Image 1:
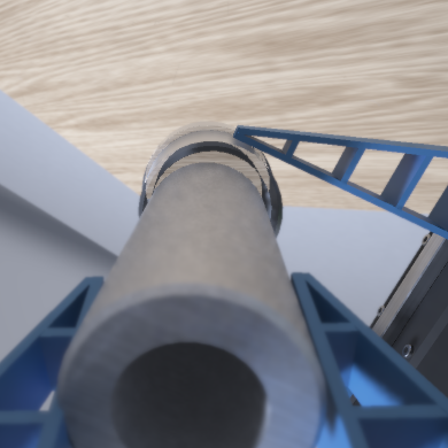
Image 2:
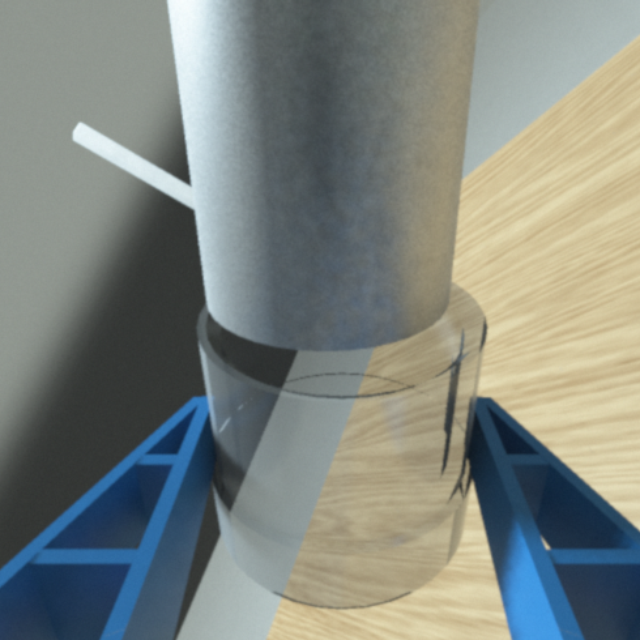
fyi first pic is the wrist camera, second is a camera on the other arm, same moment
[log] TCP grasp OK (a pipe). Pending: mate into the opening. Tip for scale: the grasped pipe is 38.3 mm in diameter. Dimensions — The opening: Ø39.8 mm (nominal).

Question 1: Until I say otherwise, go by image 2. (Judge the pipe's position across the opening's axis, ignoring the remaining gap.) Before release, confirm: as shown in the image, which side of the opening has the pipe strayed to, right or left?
Left
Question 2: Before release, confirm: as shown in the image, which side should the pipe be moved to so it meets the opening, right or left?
Right
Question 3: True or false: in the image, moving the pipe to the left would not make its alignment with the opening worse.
False
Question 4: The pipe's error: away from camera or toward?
Away from the camera.
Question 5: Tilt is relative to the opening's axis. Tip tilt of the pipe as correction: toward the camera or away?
As correction, the tip should be tilted 2.9° away from the camera.
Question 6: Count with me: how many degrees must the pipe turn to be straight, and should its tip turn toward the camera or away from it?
2.9 degrees, away from the camera.
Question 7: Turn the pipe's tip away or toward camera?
away
